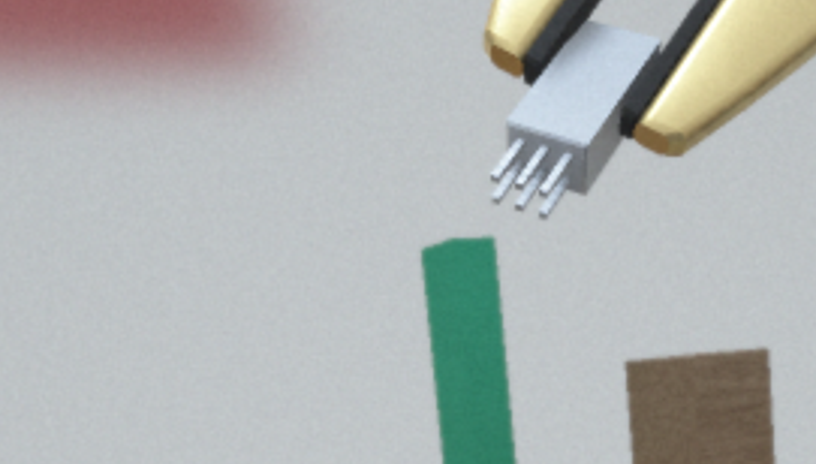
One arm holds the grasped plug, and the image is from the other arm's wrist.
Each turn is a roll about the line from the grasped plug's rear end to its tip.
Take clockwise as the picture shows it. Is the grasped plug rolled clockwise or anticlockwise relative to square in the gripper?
anticlockwise
